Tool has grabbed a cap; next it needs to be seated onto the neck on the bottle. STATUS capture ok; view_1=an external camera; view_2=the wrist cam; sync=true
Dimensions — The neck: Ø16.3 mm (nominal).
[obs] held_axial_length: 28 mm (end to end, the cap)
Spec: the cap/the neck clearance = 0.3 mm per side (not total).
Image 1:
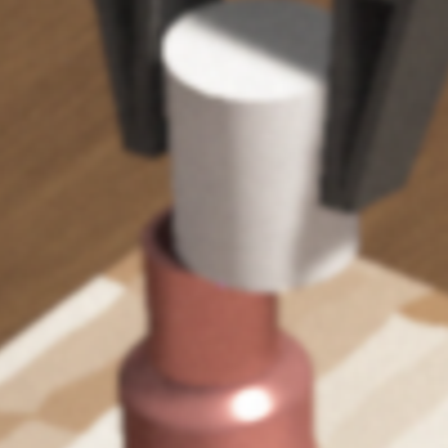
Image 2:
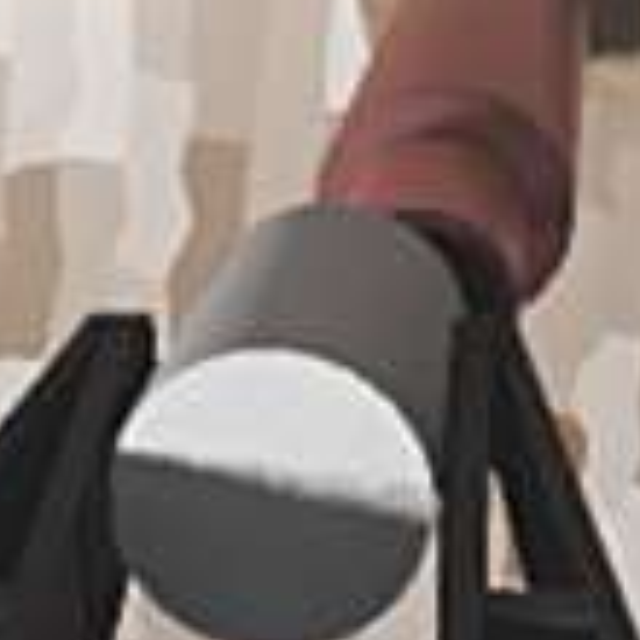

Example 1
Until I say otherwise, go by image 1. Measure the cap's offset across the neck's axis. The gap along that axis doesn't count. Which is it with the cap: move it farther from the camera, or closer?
Move it farther from the camera, 2.1 mm.

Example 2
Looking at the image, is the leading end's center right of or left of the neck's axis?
right

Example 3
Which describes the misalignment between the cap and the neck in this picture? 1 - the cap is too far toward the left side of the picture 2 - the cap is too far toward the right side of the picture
2
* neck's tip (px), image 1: x=208, y=233
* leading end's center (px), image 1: x=268, y=240
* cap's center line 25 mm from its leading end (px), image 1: x=260, y=65
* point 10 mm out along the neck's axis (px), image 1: x=204, y=165
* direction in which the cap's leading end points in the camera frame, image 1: [-0.04, 0.79, 0.61]
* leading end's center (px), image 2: x=332, y=328
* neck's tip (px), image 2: x=420, y=305
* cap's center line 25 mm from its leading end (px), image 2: x=277, y=485
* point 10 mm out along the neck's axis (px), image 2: x=406, y=360
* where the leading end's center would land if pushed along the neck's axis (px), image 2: x=332, y=327
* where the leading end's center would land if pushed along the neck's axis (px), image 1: x=268, y=241
